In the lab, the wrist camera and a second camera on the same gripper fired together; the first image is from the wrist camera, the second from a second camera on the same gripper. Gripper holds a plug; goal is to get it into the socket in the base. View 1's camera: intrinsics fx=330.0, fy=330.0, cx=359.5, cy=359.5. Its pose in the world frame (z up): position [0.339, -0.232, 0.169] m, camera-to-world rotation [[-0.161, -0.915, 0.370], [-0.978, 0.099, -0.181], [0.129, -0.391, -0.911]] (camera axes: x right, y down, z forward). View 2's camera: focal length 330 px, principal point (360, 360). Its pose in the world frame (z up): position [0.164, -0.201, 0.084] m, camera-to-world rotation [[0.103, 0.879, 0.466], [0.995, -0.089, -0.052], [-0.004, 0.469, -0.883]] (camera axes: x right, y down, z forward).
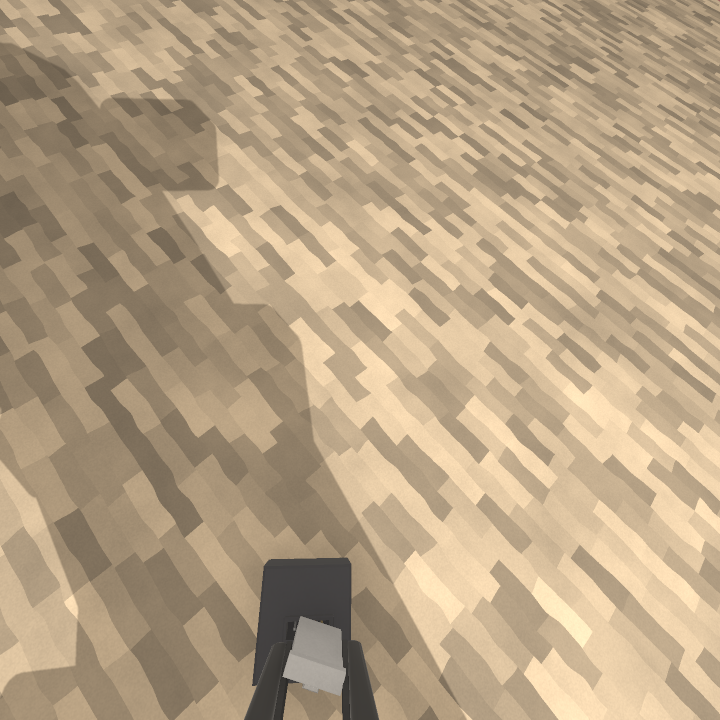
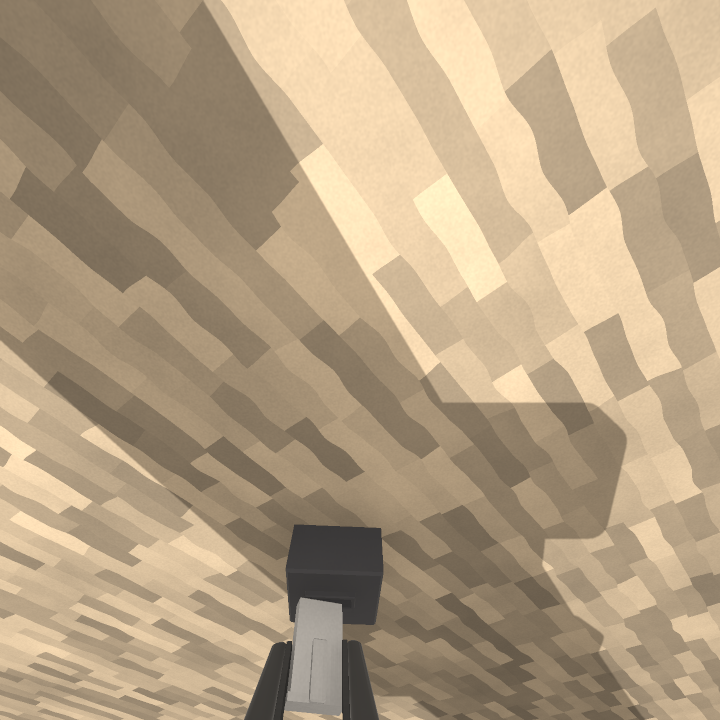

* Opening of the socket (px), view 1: (308, 629)
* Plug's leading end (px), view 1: (318, 630)
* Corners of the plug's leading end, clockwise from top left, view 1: (300, 615), (341, 629), (336, 645), (295, 631)
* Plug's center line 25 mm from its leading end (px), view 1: (315, 669)
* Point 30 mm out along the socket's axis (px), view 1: (306, 668)
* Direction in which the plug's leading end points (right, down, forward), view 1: [-0.08, 0.32, 0.94]
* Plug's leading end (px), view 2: (319, 604)
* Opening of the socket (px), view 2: (329, 603)
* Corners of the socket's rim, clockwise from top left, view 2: (307, 598), (351, 600), (351, 607), (308, 606)
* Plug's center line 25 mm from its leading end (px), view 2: (314, 696)
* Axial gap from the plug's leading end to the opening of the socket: 0.5 mm
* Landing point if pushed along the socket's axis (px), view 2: (319, 602)
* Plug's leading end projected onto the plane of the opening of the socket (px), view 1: (318, 629)

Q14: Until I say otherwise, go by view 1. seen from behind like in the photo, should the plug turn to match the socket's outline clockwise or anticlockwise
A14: anticlockwise

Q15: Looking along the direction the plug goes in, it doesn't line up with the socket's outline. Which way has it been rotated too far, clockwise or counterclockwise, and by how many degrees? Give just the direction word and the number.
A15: clockwise 16

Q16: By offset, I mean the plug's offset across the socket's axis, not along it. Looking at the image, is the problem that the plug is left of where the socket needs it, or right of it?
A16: It's right of it.

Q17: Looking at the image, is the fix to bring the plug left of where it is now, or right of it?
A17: The fix is to bring it left.

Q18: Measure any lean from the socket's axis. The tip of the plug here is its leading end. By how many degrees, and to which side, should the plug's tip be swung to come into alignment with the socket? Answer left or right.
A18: 3 degrees, left

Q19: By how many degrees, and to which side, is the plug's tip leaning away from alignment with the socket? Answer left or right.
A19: 3 degrees, right

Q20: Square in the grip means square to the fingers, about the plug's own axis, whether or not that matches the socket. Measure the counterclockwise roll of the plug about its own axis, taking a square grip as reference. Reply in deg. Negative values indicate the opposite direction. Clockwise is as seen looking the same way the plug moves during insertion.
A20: -16

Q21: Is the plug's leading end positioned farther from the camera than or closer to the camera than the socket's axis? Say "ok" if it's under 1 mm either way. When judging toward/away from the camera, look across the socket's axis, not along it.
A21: ok

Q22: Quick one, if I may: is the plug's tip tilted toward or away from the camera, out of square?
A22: Toward

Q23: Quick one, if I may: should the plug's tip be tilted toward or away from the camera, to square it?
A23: Away

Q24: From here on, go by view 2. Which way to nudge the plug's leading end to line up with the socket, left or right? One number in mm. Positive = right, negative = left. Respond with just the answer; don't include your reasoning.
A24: 3.7
